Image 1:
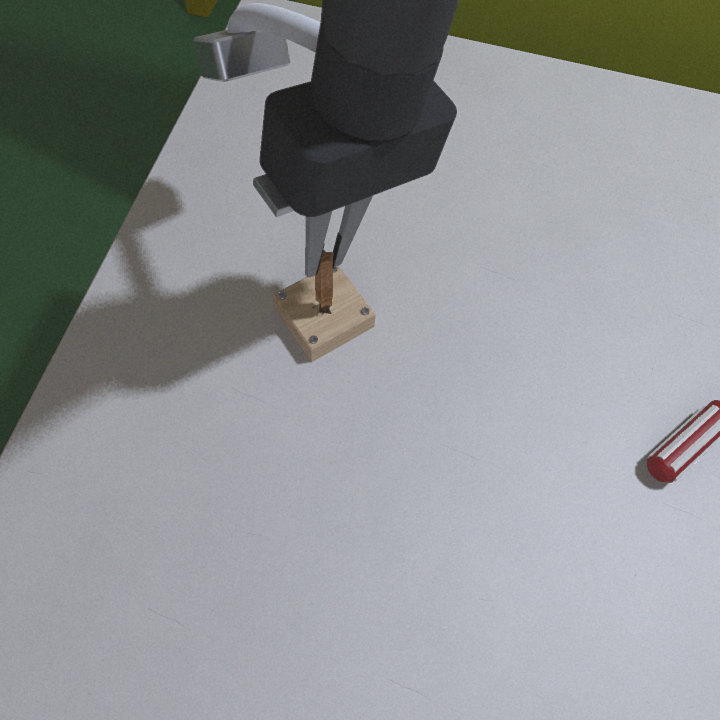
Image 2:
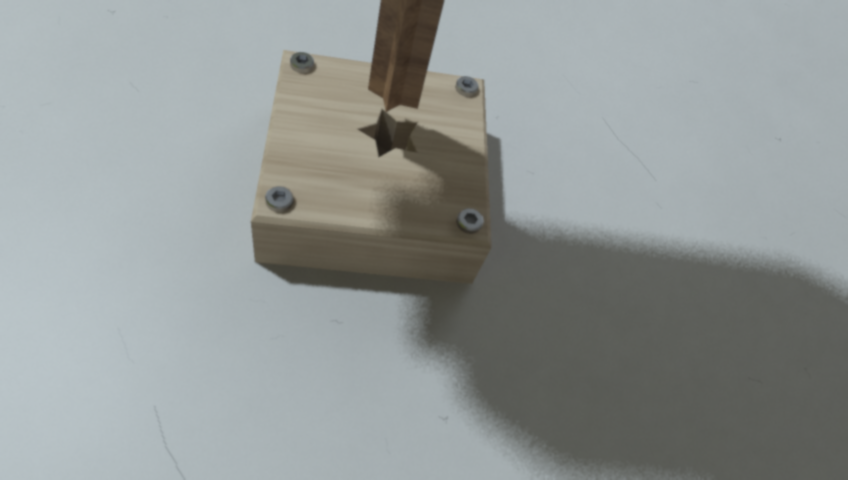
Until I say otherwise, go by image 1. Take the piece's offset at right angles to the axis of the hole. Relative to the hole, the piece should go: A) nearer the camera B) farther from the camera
B
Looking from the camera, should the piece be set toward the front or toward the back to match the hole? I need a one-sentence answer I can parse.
It should be set toward the back.
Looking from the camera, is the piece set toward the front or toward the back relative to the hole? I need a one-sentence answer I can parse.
It is set toward the front.
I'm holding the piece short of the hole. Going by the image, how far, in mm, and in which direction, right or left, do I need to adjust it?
1.5 mm, left
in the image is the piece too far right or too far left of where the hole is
too far right
